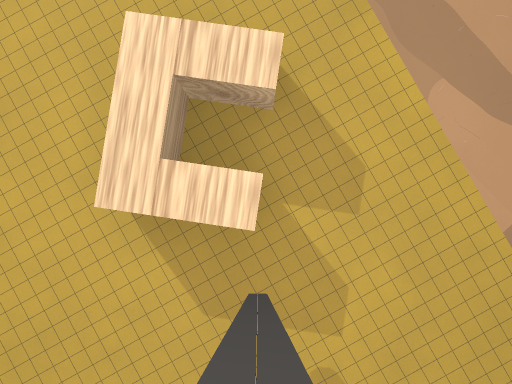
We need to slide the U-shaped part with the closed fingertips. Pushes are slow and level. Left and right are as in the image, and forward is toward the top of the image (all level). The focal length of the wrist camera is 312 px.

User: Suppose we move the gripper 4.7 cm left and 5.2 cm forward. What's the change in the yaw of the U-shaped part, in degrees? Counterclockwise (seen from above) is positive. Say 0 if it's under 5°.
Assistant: -14

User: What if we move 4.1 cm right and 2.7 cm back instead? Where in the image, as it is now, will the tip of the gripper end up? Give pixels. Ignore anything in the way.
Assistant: (349, 363)

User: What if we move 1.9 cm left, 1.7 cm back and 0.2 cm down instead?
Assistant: (216, 336)
